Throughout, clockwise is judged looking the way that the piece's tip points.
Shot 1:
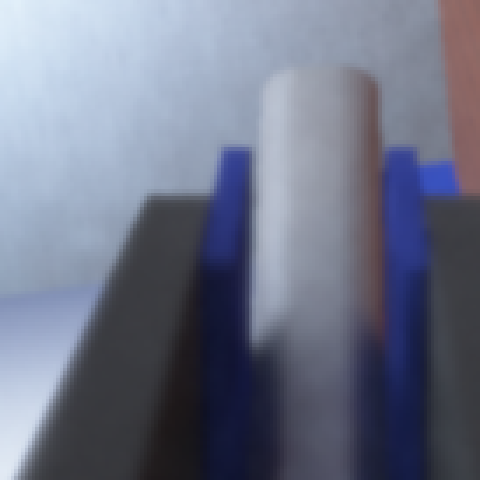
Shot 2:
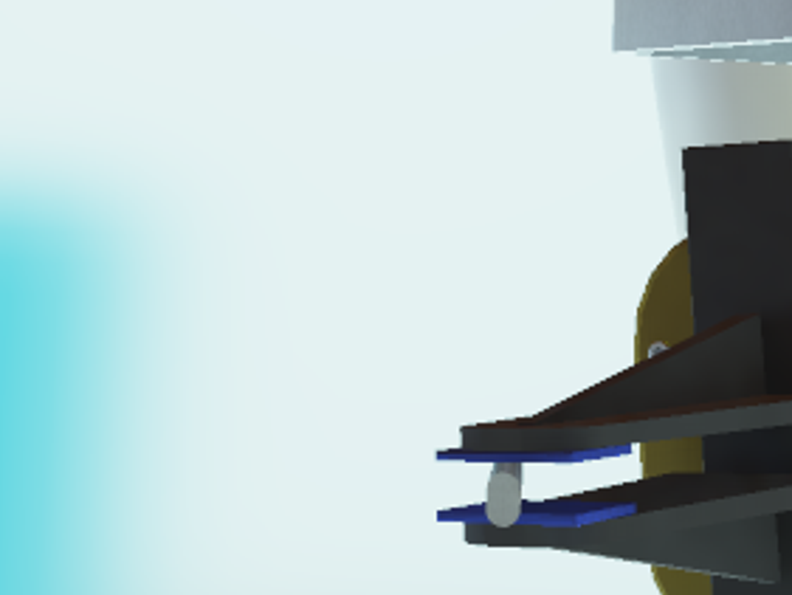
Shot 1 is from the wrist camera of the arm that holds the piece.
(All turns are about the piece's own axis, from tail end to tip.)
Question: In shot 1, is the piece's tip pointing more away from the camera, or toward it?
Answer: away
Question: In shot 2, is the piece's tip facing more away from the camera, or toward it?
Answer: toward
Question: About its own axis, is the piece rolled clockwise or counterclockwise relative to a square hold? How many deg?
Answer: counterclockwise, 5°
